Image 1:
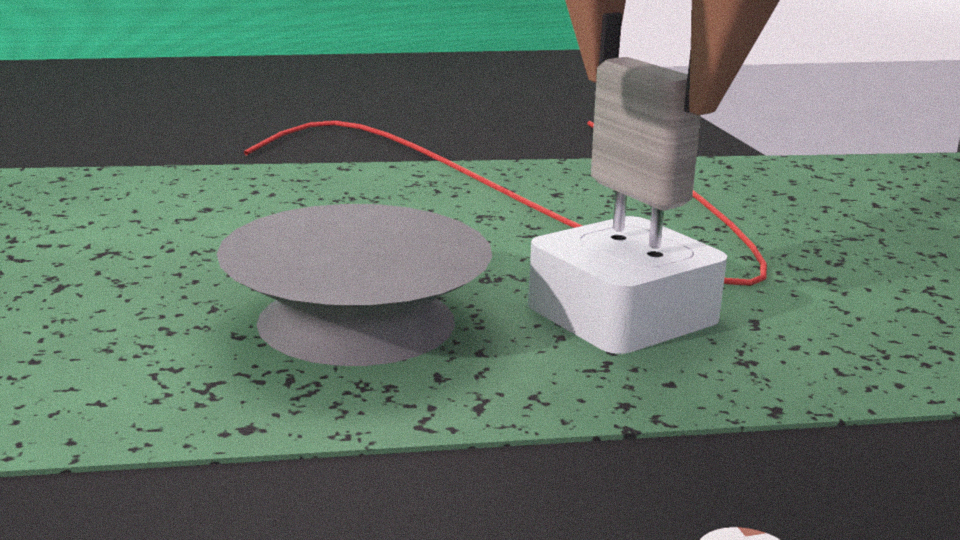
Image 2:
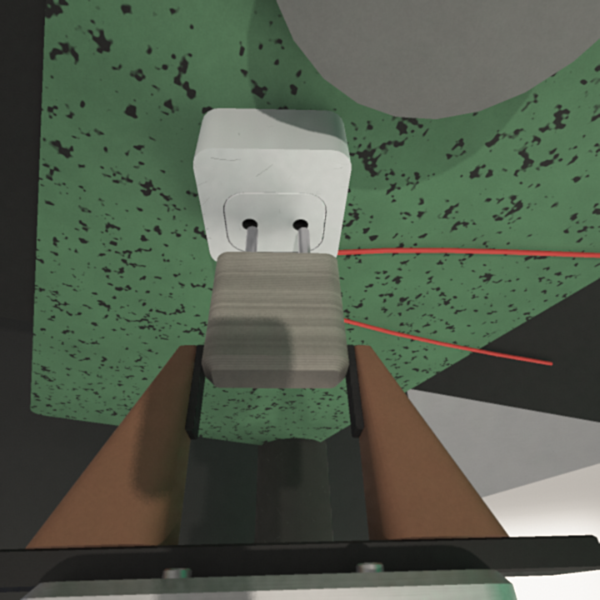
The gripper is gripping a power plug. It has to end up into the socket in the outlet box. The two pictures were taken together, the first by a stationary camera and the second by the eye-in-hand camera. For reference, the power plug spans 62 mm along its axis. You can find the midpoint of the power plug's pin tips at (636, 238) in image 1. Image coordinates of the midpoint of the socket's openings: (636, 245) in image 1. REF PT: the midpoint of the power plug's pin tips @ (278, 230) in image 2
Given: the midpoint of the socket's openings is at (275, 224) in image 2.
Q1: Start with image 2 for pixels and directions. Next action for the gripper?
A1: Shift the power plug 1.1 mm left and 0.6 mm towards the camera. Then push it straight in.
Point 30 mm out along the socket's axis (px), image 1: (644, 165)
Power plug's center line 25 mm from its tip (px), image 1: (641, 171)
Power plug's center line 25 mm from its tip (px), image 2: (277, 280)
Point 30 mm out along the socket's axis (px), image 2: (274, 286)
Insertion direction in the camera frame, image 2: [-0.03, -0.79, 0.61]
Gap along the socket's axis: 2.4 mm
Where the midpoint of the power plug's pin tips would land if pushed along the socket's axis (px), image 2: (278, 226)
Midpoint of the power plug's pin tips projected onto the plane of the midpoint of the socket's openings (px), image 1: (635, 244)
